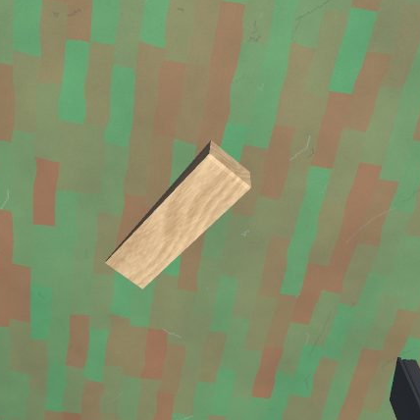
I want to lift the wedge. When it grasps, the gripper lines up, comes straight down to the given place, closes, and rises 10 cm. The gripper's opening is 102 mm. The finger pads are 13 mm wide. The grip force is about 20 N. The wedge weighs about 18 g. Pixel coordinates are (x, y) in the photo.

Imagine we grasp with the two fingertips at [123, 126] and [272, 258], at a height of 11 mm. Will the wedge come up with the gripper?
Yes
